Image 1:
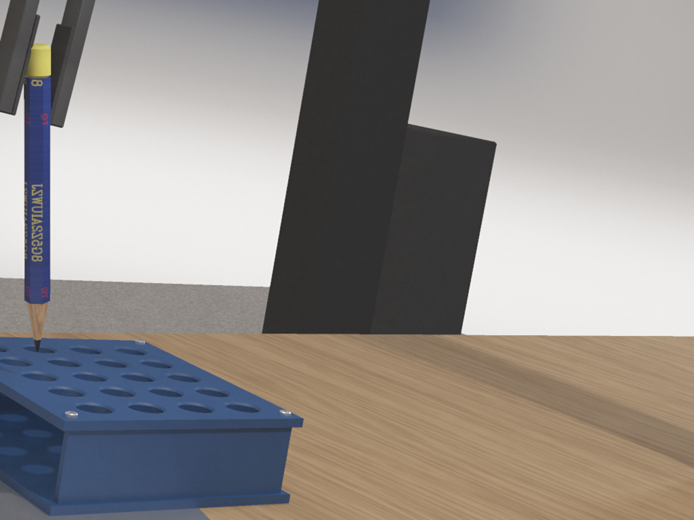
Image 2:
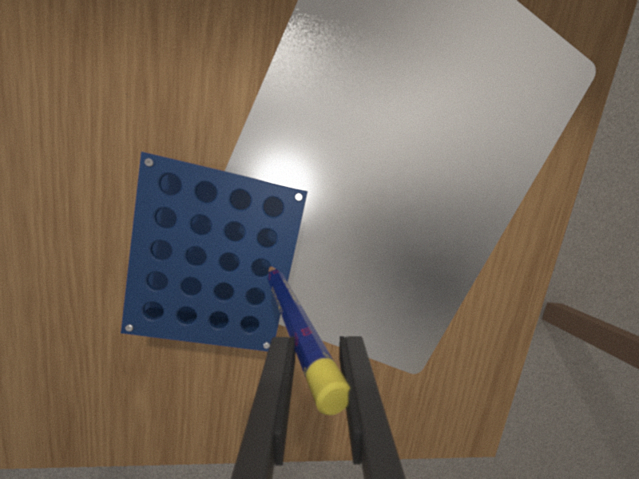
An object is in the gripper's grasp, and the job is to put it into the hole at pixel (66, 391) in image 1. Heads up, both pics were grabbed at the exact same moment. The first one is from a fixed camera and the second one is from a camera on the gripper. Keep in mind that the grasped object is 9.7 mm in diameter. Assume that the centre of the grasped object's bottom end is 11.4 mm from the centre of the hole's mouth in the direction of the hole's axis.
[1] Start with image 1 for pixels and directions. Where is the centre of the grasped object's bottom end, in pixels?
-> [37, 351]

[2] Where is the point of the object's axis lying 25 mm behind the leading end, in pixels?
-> [37, 289]

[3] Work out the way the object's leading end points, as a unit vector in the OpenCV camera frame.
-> [-0.05, 0.96, 0.27]

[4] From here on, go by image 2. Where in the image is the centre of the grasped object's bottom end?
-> [270, 266]

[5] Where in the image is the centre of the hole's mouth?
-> [267, 238]

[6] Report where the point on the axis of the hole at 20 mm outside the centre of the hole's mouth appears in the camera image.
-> [265, 244]

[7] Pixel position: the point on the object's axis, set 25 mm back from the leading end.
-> [276, 279]

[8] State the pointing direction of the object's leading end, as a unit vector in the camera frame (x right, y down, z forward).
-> [-0.31, -0.20, 0.93]

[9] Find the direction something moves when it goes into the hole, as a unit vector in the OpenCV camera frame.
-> [-0.13, -0.20, 0.97]

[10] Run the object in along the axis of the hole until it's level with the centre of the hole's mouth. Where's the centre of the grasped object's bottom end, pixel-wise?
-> [271, 261]

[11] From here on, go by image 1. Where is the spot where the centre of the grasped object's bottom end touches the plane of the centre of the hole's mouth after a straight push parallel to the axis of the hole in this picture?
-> [33, 380]

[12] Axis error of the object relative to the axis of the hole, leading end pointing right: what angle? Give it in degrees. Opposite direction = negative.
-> 8

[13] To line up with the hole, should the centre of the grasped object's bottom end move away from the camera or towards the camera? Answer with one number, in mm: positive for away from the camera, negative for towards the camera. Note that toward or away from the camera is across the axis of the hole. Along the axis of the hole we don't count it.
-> -11.1

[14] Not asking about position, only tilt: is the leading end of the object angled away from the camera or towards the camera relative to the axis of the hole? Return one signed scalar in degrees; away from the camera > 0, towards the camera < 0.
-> 7

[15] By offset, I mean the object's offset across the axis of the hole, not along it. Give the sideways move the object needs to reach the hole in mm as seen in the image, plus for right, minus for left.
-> +13.0 mm

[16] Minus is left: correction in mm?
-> 13.0 mm
